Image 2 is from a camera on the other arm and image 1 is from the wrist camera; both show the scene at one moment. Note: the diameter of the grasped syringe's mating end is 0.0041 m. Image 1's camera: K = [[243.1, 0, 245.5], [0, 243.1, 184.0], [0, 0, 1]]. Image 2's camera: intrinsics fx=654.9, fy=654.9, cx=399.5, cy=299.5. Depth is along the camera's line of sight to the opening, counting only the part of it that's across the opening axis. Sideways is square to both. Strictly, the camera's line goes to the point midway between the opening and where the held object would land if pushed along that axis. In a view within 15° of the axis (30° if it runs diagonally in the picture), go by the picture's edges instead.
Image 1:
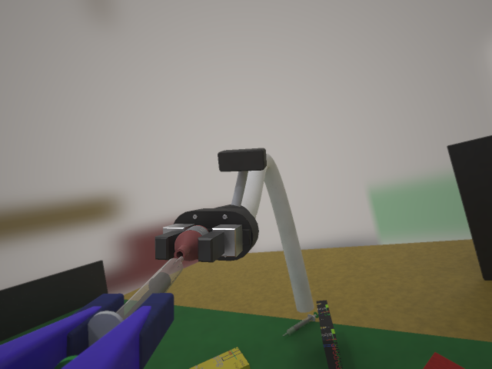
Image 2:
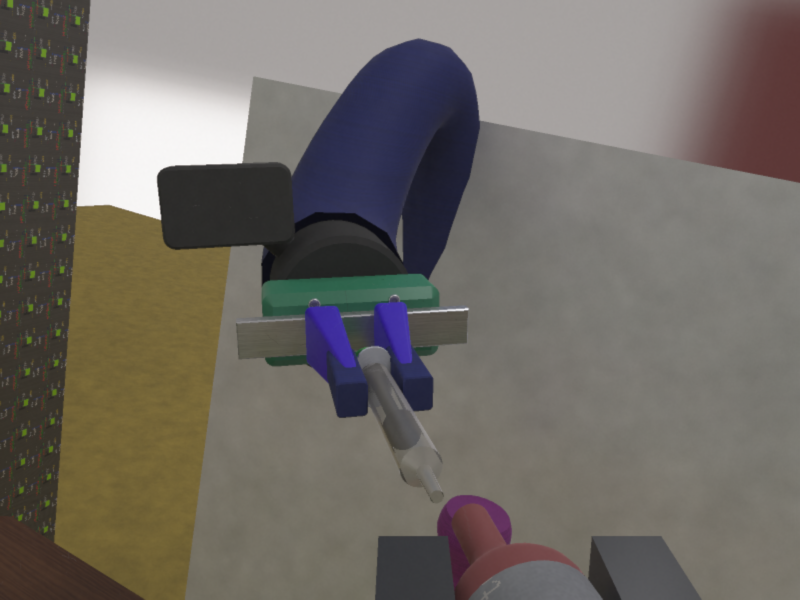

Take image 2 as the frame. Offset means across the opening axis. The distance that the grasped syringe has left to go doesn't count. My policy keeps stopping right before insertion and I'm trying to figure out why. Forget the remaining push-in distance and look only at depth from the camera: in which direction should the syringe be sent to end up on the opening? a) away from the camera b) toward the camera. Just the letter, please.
a

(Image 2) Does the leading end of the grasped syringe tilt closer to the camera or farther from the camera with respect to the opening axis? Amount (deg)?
closer, 2.7°

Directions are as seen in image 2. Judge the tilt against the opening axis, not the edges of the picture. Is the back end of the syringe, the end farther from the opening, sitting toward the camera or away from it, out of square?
Away from it

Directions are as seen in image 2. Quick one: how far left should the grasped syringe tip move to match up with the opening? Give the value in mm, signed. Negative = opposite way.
-4.2
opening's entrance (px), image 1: (179,254)
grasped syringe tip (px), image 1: (181,258)
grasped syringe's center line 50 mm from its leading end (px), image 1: (152,292)
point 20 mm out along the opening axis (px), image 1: (170,262)
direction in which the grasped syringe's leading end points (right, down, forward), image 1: [0.03, -0.03, 1.00]
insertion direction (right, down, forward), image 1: [0.03, 0.02, 1.00]
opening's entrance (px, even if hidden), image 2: (470,520)
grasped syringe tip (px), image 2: (436,496)
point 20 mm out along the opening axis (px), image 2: (445,474)
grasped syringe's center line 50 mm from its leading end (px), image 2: (394,416)
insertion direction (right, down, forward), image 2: [0.21, 0.25, -0.95]
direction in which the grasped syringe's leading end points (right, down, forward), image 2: [0.20, 0.20, -0.96]
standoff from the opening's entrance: 10.7 mm
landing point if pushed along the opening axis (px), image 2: (449,523)
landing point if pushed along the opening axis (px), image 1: (185,254)

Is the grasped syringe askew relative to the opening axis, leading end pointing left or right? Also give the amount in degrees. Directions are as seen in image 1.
right, 0.1°
